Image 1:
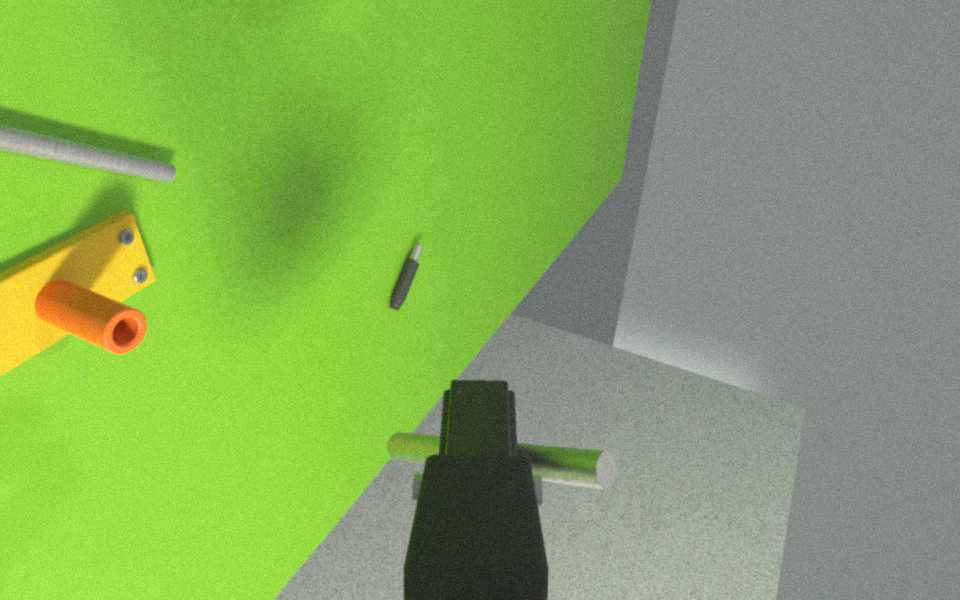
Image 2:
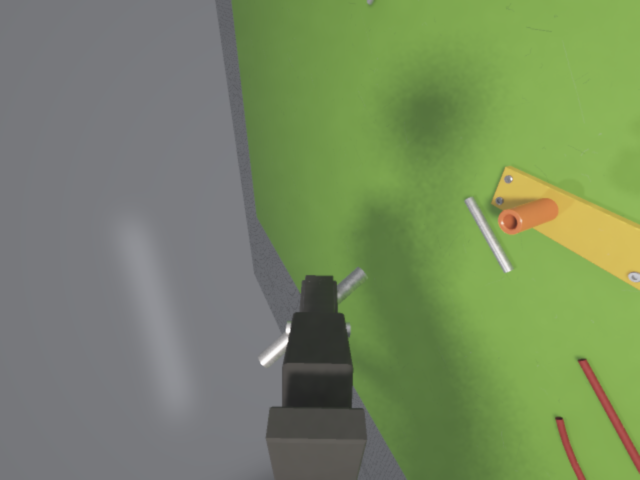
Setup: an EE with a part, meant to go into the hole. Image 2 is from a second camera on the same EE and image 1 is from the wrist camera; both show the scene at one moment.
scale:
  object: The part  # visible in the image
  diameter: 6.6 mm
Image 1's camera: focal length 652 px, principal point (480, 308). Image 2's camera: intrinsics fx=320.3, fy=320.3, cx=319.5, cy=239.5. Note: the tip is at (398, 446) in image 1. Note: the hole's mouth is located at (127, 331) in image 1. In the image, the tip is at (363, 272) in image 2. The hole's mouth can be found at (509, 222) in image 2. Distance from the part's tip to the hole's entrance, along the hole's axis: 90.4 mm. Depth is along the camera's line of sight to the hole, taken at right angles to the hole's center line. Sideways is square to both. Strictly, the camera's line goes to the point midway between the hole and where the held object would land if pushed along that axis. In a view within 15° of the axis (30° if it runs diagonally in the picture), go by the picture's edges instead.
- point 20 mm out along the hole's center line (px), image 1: (178, 354)
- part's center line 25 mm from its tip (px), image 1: (477, 455)
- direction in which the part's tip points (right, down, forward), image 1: [-0.74, 0.07, 0.67]
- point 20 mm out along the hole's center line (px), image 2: (482, 231)
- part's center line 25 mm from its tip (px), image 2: (319, 311)
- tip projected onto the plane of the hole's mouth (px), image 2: (508, 222)
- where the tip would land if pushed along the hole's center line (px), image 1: (128, 329)
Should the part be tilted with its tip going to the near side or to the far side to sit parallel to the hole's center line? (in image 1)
near side
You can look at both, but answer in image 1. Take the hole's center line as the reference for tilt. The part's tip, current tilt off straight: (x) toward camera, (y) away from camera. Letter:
y
